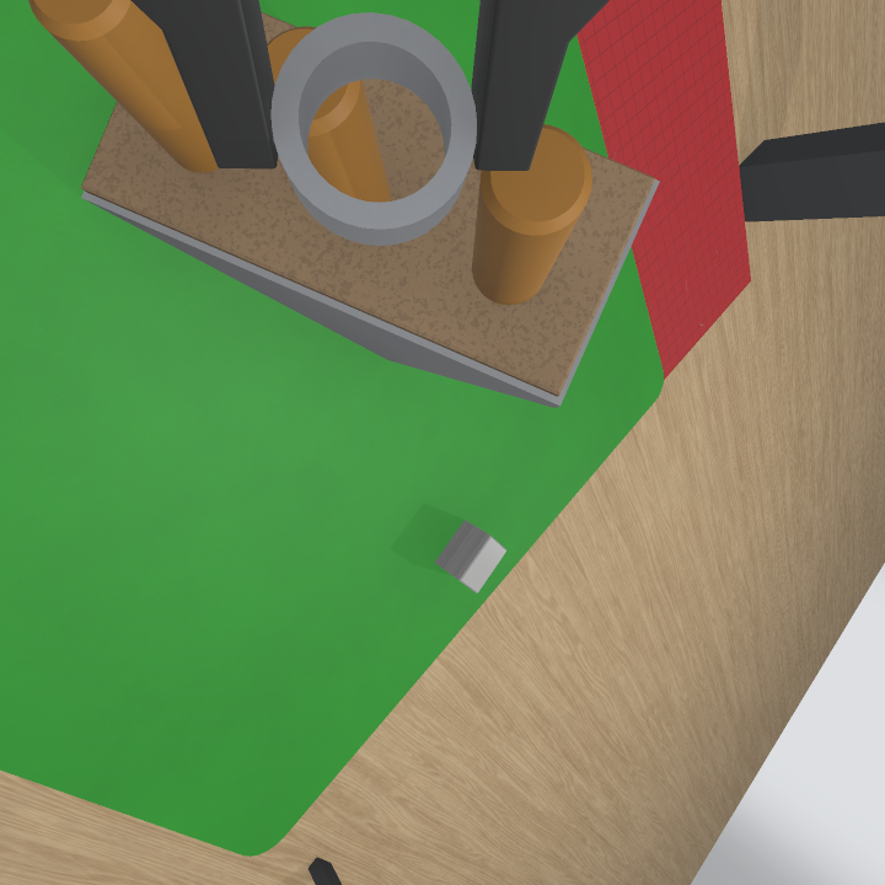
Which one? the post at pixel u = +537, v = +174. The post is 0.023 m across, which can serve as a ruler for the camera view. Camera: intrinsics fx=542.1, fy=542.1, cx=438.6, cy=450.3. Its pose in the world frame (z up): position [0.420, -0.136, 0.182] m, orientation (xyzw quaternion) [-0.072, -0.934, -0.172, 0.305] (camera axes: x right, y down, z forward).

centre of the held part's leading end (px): (377, 151)
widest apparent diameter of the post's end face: 95 px
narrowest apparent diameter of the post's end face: 92 px
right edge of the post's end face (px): (584, 175)
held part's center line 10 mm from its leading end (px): (376, 125)
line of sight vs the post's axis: 27°
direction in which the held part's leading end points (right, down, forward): [-0.10, -0.10, 0.99]
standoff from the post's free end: 9 mm
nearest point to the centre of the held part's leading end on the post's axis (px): (545, 149)
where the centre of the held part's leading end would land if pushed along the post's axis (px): (383, 176)
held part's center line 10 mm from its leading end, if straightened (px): (368, 119)
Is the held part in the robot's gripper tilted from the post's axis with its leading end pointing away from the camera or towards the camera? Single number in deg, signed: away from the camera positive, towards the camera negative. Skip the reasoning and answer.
5
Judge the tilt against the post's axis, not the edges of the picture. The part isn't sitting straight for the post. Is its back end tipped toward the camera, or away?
Toward
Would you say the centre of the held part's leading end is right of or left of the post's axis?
left
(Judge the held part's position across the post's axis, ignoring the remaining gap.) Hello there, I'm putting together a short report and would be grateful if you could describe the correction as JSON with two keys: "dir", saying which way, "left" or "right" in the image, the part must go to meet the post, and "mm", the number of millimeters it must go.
{"dir": "right", "mm": 31}
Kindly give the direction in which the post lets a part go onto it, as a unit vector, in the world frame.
[-0.57, 0.36, -0.74]
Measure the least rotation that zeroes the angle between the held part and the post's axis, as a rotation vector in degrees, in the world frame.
[6, 7, -1]
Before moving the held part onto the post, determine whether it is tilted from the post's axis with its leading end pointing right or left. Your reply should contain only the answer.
left
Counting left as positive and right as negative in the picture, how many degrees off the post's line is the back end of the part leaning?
-7°
